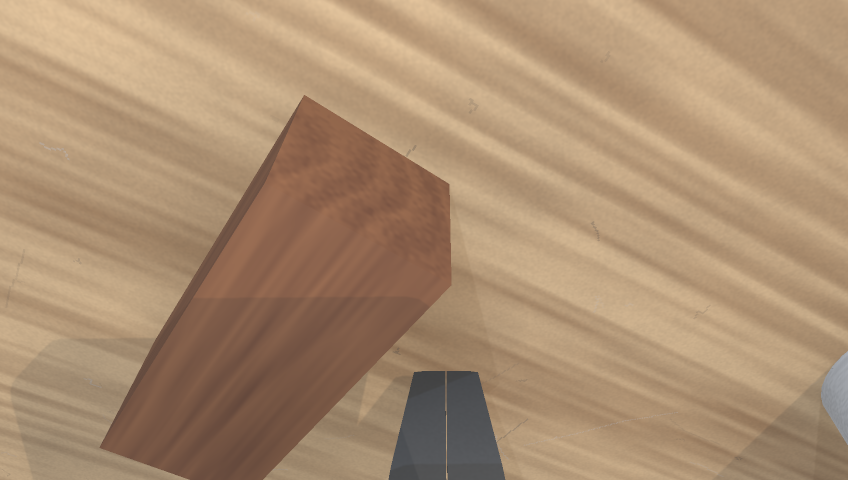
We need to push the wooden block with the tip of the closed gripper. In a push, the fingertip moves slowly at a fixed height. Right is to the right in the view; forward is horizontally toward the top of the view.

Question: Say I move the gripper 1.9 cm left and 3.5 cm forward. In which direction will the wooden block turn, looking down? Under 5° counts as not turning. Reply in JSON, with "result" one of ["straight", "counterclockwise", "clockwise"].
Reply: {"result": "counterclockwise"}
